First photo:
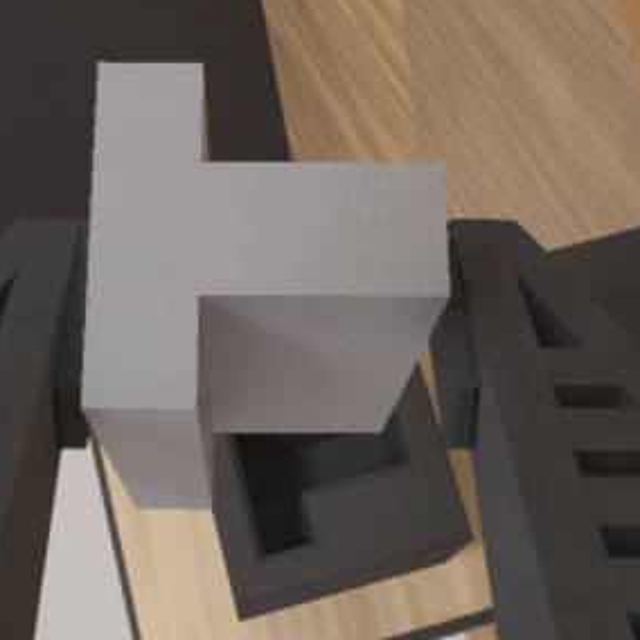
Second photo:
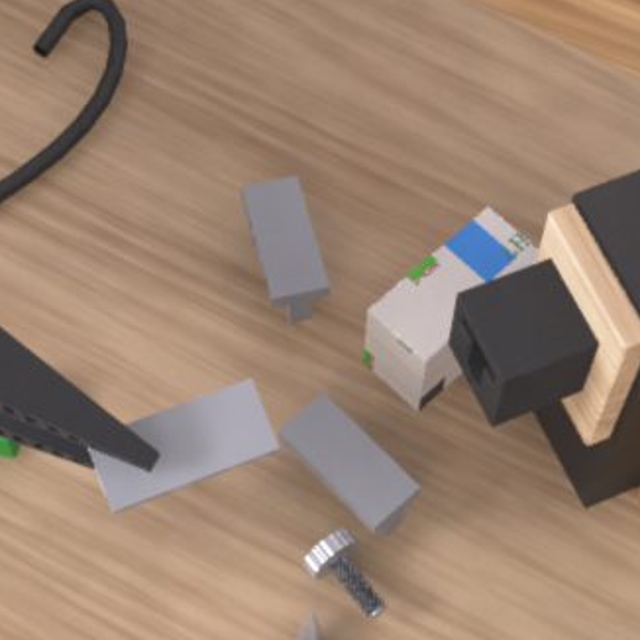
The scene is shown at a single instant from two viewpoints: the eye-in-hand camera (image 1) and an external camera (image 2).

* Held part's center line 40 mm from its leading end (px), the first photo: (266,264)
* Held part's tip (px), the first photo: (260,385)
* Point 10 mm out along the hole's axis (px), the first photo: (325,436)
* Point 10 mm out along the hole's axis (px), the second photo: (443,373)
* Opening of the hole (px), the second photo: (474,361)
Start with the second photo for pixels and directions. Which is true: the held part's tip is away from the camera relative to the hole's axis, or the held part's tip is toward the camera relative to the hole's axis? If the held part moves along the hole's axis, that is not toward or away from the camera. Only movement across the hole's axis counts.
Toward
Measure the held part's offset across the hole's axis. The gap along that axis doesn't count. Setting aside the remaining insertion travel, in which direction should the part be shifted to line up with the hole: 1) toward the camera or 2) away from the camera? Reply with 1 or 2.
2
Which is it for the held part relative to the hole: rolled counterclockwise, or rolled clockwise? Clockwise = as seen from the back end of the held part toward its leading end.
Clockwise
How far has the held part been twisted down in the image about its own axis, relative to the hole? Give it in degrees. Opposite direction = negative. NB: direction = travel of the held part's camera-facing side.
+15.0
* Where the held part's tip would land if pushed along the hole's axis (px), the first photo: (258,491)
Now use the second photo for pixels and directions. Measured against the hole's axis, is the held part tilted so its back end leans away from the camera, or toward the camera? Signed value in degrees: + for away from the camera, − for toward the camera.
+0.5
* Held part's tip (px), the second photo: (262,420)
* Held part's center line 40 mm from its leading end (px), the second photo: (128,470)
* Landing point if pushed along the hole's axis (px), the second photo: (472,339)
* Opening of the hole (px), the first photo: (322,449)
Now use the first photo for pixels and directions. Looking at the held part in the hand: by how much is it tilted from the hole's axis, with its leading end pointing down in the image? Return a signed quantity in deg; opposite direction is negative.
-0.6
